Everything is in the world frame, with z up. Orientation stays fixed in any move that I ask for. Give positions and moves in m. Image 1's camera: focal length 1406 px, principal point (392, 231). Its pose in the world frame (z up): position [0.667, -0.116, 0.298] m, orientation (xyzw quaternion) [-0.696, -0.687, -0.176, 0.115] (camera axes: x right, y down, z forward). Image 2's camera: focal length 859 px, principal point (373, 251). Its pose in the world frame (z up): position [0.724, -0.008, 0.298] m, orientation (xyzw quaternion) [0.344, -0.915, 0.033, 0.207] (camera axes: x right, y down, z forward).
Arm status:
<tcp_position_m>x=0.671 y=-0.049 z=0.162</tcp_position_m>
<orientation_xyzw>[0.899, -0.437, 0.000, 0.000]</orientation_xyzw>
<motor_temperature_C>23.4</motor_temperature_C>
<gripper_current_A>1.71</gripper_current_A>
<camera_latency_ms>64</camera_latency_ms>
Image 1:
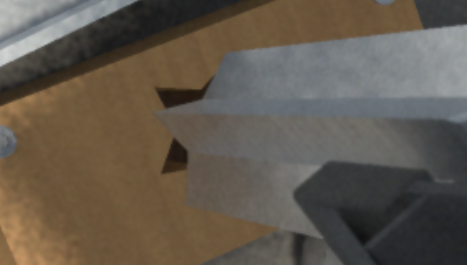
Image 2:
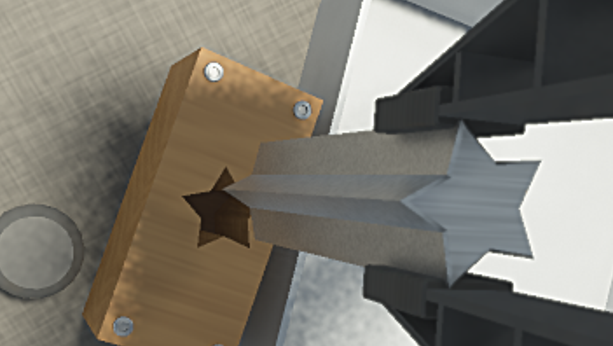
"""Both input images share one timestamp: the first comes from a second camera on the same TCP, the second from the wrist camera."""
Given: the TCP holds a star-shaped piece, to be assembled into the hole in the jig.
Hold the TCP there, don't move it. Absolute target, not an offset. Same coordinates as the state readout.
x=0.671 y=-0.049 z=0.162
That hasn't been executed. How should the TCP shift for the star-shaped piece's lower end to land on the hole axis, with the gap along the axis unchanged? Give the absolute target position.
x=0.670 y=-0.041 z=0.162
